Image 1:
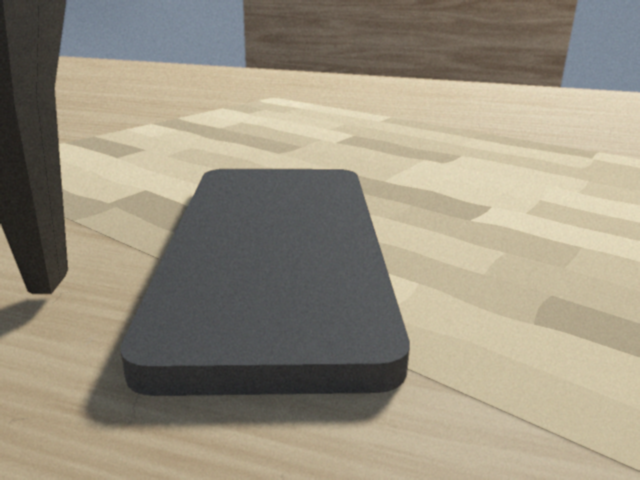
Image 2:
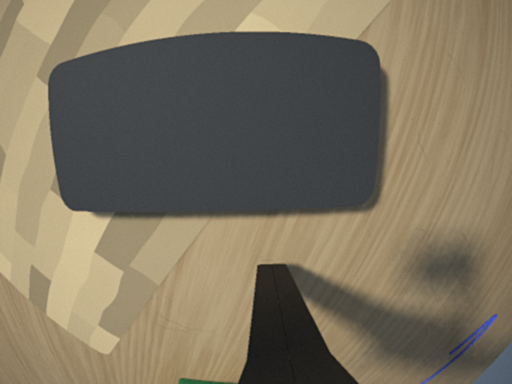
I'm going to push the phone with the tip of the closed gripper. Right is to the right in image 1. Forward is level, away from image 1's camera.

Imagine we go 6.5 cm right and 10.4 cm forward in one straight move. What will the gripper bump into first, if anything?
The phone
